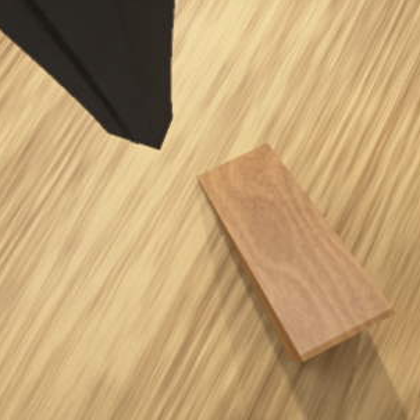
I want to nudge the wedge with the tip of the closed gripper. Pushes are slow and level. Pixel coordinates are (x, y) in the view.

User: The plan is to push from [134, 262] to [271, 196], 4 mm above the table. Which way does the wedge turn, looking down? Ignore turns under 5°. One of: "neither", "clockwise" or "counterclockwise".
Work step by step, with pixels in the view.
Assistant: In the view, it goes mostly right.
The center of mass is at [295, 268]. Projected to the push's height, it's at [293, 272].
The push's line passes above the center of mass.
Pushing right, above the center of mass, turns it clockwise.
Answer: clockwise
